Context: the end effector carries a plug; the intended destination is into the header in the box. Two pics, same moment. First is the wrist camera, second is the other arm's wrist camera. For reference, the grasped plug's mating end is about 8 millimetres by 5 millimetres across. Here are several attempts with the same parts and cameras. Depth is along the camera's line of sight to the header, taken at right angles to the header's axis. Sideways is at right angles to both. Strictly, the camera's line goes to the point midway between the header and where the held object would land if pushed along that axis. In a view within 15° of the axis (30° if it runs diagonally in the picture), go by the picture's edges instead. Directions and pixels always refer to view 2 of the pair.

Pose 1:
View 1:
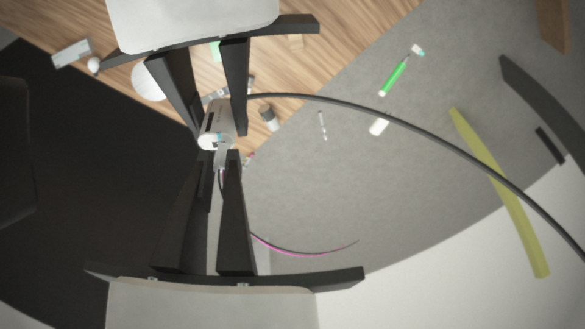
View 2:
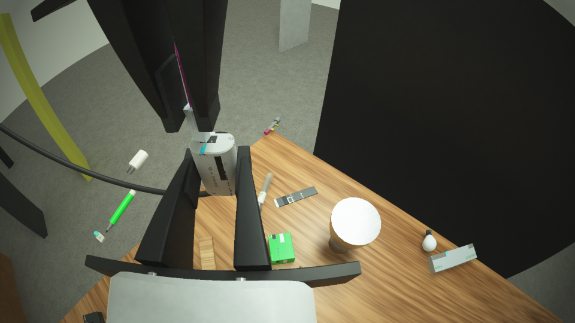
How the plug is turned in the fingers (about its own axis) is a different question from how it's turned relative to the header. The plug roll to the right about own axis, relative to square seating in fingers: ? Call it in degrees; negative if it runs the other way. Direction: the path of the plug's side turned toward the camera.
-14
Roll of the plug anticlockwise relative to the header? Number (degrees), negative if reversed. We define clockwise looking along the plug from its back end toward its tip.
-14
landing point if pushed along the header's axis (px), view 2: [202, 138]
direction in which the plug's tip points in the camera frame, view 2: [-0.04, 0.67, 0.74]

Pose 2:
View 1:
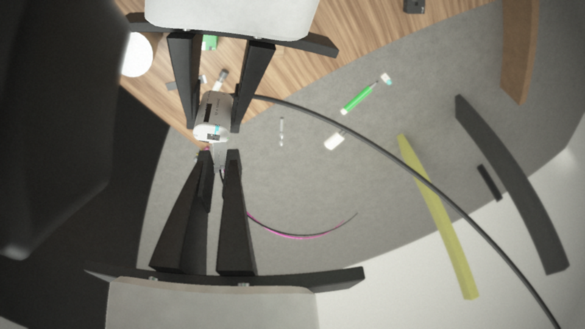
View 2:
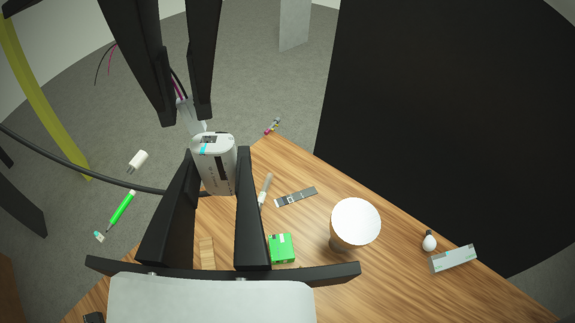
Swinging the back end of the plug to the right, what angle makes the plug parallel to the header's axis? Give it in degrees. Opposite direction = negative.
+8
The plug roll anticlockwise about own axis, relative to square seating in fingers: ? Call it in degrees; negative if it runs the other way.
-11
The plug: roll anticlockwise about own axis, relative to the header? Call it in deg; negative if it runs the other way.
+7
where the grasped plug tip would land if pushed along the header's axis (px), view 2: [201, 137]
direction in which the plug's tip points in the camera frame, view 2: [0.11, 0.66, 0.74]

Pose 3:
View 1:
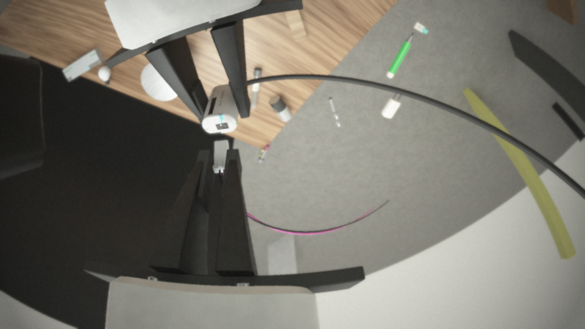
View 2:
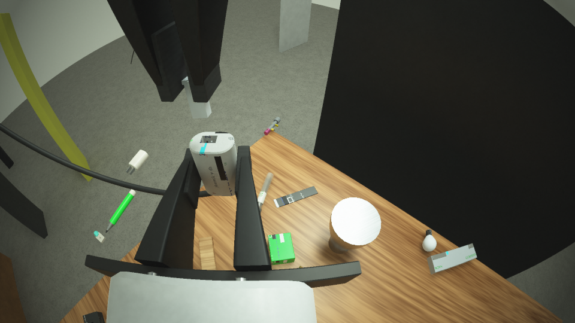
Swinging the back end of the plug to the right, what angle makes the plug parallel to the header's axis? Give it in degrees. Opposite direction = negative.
+1
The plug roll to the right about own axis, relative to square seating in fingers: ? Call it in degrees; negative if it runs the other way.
0
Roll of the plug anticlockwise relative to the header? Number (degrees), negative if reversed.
-7
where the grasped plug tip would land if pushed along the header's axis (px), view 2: [207, 137]
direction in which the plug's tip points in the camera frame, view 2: [0.03, 0.76, 0.65]
